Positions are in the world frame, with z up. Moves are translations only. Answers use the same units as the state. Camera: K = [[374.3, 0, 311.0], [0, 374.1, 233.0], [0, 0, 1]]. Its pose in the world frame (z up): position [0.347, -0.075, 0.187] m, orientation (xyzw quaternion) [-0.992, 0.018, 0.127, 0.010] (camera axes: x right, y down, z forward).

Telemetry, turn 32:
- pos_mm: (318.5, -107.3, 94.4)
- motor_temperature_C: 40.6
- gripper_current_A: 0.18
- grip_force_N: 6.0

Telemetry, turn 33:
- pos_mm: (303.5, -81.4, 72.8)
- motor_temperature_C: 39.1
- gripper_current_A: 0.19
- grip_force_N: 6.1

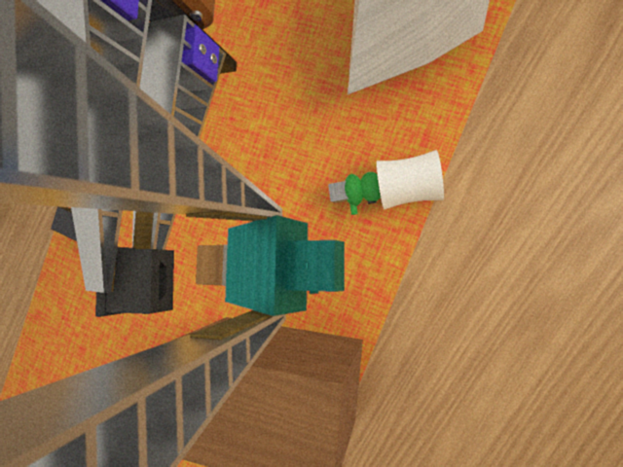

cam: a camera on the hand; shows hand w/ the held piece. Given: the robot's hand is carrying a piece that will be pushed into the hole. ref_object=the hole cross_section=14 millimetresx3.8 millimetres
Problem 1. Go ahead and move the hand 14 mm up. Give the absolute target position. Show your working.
Now at (303.5, -81.4, 72.8)
Move by (0.0, 0.0, 14.0)
x: 303.5 + 0.0 = 303.5
y: -81.4 + 0.0 = -81.4
z: 72.8 + 14.0 = 86.8
=> (303.5, -81.4, 86.8)

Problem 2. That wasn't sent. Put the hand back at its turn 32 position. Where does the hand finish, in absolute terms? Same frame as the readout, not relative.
(318.5, -107.3, 94.4)
